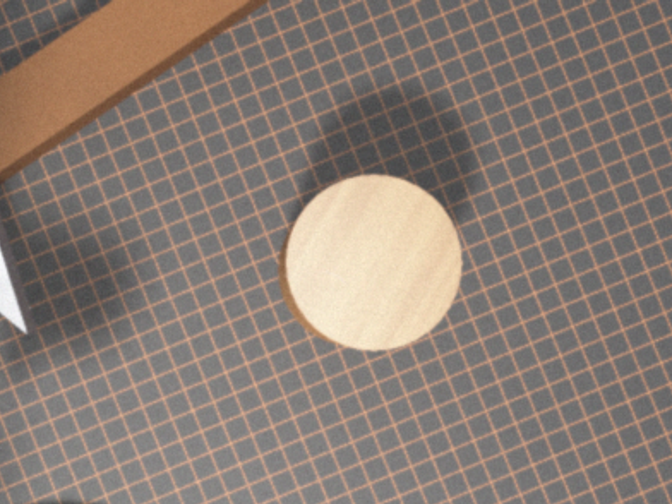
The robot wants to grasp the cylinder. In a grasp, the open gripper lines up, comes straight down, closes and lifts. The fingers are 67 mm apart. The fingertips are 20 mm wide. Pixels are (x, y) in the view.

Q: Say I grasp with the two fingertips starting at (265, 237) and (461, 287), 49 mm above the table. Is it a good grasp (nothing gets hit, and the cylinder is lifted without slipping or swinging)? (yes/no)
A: yes
